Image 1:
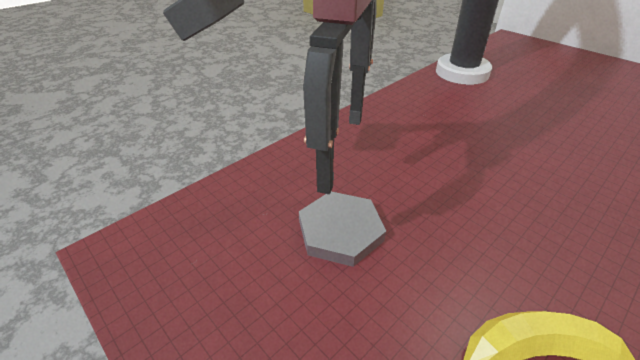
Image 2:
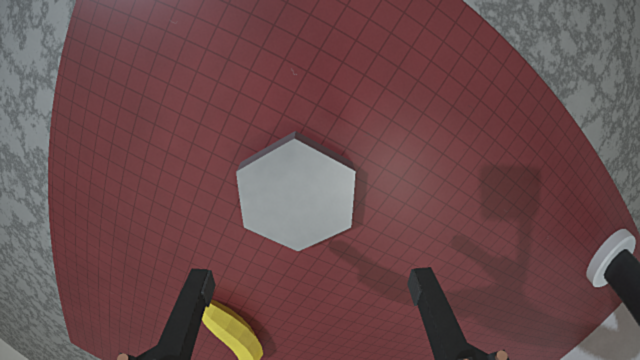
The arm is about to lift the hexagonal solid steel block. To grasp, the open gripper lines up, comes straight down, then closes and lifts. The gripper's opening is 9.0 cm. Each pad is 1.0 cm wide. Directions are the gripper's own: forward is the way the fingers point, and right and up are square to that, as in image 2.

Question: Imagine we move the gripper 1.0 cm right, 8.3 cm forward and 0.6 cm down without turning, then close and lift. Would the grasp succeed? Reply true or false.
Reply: false

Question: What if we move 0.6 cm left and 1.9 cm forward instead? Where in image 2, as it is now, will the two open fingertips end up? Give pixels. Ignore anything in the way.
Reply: (211, 250) and (388, 250)

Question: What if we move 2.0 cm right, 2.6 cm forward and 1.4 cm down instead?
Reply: (266, 262) and (426, 258)

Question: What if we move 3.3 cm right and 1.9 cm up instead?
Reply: (281, 248) and (482, 240)

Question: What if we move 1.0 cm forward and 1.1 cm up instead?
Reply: (214, 245) and (408, 244)

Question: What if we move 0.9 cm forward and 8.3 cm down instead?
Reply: (244, 350) and (379, 349)

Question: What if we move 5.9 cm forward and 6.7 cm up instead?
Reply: (225, 98) and (396, 99)

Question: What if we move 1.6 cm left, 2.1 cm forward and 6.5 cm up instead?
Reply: (167, 126) and (382, 122)

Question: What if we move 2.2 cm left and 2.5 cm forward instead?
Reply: (186, 241) and (355, 243)
